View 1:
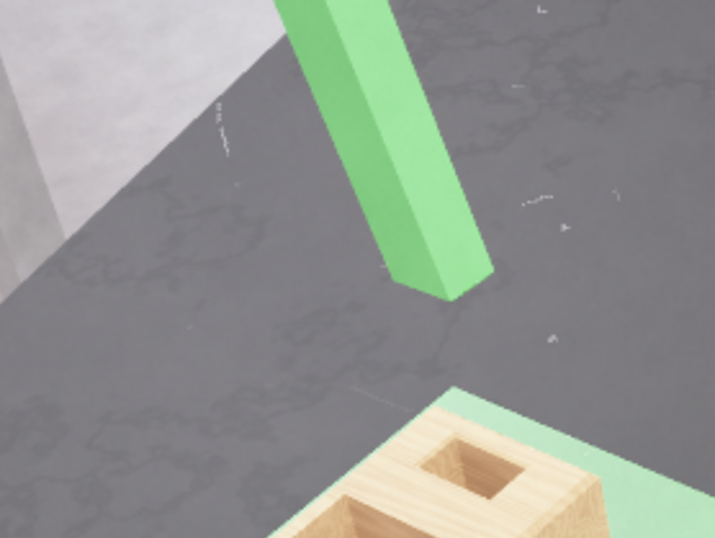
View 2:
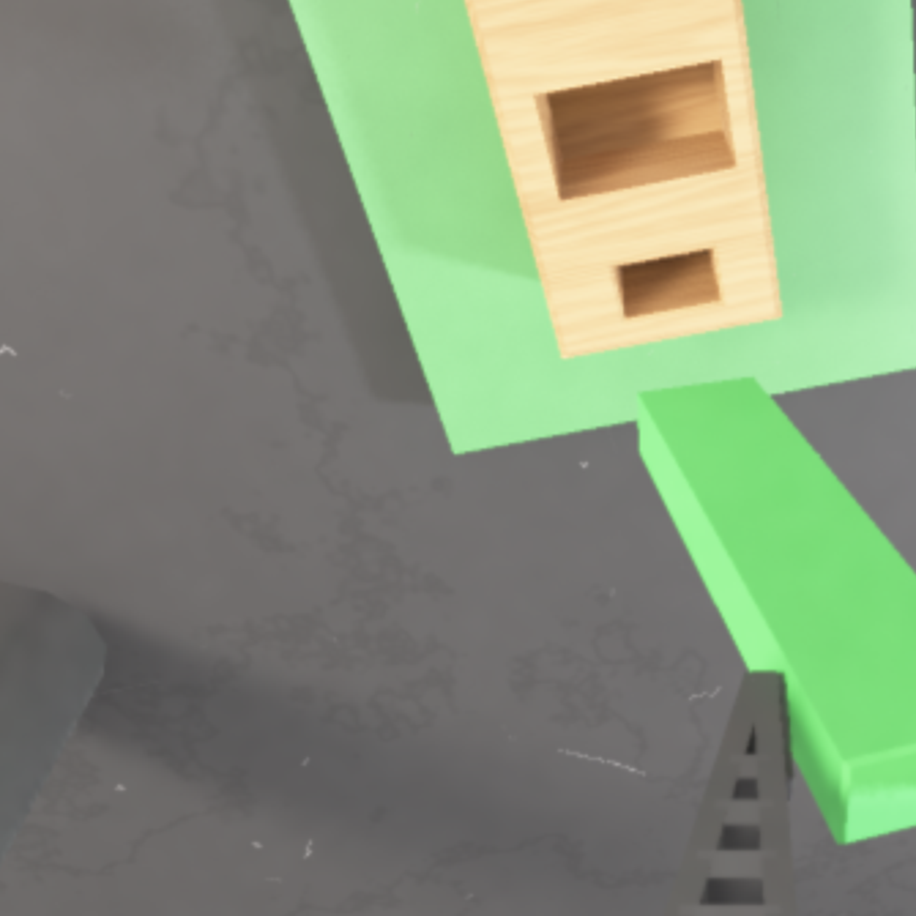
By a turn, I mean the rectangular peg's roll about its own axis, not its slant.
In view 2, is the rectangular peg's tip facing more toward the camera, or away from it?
away
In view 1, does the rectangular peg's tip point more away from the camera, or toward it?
away
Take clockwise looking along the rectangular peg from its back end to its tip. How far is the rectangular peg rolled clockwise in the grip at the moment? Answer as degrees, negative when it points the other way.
-1
